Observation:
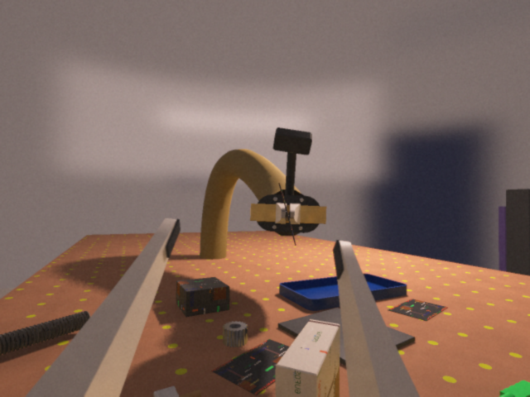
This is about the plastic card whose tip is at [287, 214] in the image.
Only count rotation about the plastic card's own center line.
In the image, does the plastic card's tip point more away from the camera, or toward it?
Toward
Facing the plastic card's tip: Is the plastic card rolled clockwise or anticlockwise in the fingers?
Anticlockwise
